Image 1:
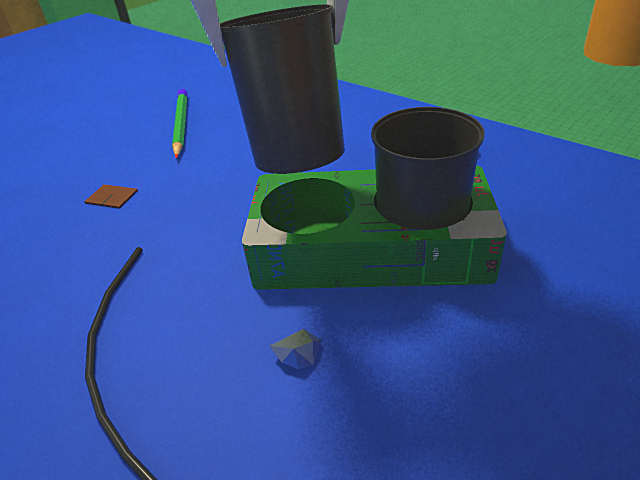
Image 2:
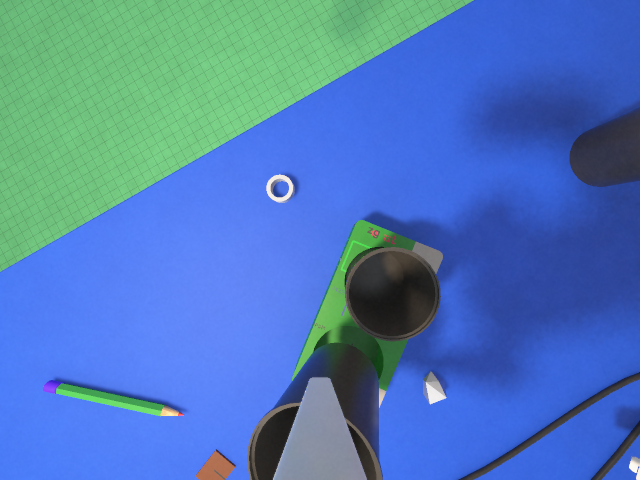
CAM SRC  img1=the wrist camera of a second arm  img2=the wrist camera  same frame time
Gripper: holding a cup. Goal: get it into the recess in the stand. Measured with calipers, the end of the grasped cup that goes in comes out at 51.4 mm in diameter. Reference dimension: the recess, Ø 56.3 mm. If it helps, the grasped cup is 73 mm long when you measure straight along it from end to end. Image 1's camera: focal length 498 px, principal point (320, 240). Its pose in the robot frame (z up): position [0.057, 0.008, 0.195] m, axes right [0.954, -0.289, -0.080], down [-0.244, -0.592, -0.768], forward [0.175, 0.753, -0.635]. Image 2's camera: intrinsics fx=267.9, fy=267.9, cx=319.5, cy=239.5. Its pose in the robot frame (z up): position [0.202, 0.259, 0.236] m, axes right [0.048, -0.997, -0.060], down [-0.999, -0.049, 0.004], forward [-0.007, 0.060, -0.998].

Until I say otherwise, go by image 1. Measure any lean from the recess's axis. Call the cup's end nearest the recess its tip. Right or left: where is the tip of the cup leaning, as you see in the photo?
right
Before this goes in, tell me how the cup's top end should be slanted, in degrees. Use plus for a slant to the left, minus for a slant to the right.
-3.2°
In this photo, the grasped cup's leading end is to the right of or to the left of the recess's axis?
Left
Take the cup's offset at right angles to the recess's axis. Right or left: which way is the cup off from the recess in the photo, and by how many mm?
Left, 1.1 mm
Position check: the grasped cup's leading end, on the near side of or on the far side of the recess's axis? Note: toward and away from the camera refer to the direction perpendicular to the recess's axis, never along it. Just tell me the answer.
Far side
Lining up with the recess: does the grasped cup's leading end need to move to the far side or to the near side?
Near side
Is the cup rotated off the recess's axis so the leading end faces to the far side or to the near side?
Near side
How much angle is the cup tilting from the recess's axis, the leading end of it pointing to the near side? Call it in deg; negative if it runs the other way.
9.9
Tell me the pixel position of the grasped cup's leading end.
(299, 155)
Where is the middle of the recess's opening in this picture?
(307, 203)
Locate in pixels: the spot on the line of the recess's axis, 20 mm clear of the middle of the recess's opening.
(304, 175)
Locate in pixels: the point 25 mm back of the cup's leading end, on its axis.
(291, 111)
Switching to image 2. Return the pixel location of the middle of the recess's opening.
(347, 361)
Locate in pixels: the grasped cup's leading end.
(340, 380)
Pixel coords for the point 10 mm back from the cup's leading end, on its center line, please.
(337, 388)
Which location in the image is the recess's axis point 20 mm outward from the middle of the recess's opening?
(348, 374)
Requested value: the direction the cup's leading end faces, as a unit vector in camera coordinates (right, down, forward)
[0.24, -0.01, 0.97]
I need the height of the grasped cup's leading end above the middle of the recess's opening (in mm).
29.6
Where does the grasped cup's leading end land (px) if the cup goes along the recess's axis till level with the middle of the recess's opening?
(339, 360)
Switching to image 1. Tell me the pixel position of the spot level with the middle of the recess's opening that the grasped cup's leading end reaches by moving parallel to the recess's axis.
(304, 198)
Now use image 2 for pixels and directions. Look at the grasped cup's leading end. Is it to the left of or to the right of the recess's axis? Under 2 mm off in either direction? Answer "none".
Left
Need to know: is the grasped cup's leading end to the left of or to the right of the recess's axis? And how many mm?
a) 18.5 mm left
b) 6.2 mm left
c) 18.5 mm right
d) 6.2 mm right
b
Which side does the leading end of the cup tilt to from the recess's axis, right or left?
Right
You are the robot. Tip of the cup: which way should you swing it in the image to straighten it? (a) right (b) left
b
